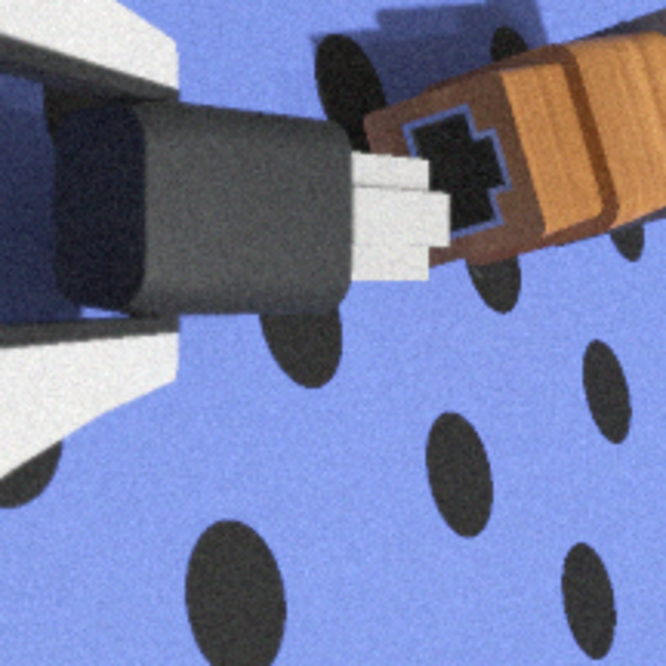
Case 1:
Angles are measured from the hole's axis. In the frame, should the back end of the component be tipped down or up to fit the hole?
down
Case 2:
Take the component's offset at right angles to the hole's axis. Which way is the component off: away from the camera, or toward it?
toward
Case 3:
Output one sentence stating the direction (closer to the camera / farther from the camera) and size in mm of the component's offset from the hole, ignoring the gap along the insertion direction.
The component is 2.1 mm closer to the camera.
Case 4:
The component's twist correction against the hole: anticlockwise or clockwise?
The twist correction is anticlockwise.
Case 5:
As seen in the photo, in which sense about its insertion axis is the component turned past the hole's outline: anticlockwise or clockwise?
clockwise
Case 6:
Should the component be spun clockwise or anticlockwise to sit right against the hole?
anticlockwise
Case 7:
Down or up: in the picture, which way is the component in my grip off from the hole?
down
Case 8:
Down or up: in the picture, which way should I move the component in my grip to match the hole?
up
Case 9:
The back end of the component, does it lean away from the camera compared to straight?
Yes
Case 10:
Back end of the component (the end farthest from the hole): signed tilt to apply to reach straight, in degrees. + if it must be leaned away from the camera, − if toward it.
-5°
